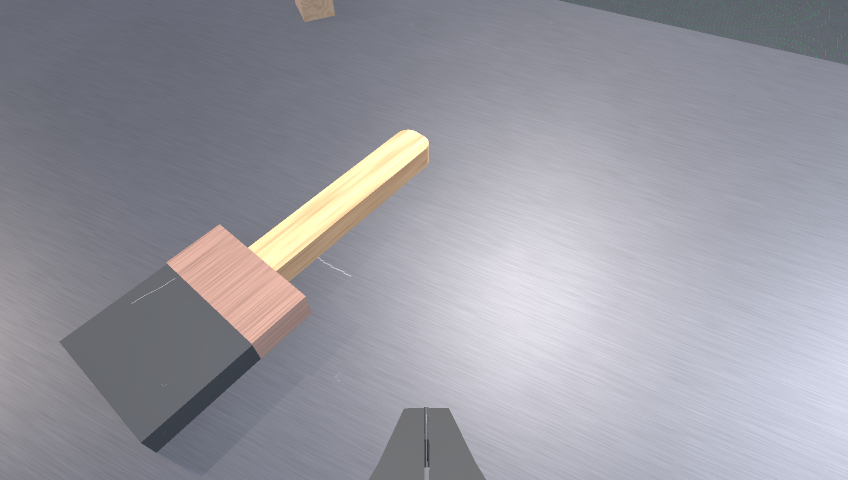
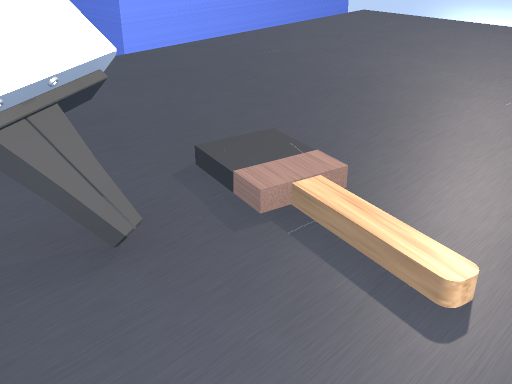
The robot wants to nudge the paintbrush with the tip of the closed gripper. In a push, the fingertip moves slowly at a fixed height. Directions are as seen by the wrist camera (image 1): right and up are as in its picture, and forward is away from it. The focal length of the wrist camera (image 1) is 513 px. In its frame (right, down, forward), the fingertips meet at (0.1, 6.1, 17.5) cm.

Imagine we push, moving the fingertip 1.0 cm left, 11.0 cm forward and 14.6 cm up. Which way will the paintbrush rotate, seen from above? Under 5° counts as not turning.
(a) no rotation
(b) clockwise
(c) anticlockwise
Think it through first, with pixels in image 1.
The push goes from (426, 419) to (407, 87).
In image 1, it goes mostly up.
The center of mass is at (254, 275).
The push's line passes right of the center of mass.
Pushing up, right of the center of mass, turns it counterclockwise.
Answer: c
